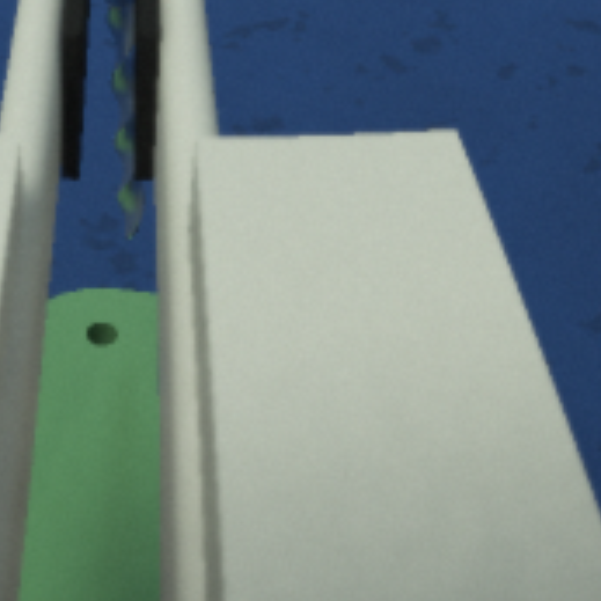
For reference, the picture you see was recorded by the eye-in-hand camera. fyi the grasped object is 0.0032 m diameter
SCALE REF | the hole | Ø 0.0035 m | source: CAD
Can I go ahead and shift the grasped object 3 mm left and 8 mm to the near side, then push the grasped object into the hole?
Not yet. Tilt the grasped object's top 4° right and 4° to the near side, pivoting on its leading end. Then make that move, and slide it straight in.
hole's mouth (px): [101, 334]
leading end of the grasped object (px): [132, 229]
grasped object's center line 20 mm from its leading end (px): [125, 89]
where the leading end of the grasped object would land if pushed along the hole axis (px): [129, 280]
